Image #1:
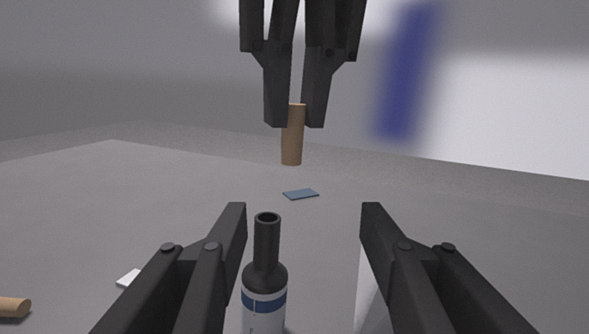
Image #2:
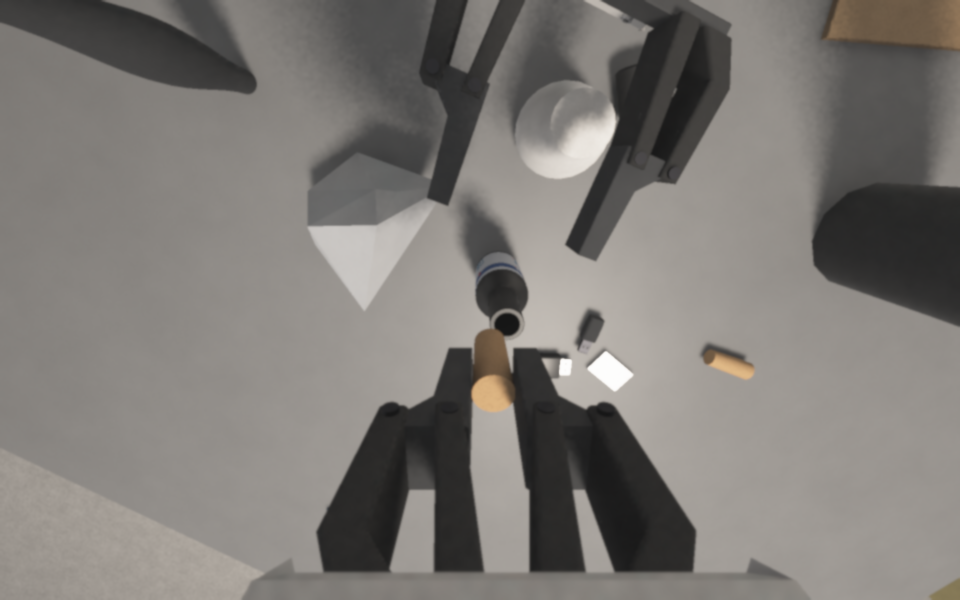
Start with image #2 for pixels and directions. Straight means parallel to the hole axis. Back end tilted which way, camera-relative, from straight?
Away from the camera.

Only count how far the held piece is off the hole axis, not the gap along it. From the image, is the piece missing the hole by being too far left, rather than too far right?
Yes

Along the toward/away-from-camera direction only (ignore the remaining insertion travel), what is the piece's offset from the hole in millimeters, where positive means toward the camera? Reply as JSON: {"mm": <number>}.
{"mm": 11.2}
